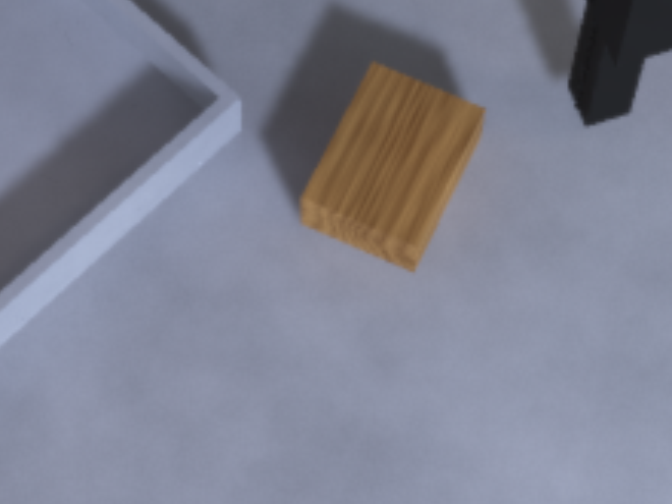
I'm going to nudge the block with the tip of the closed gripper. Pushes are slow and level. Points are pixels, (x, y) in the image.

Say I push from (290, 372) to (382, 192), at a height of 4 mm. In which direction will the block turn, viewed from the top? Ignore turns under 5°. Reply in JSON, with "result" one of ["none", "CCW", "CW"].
{"result": "none"}
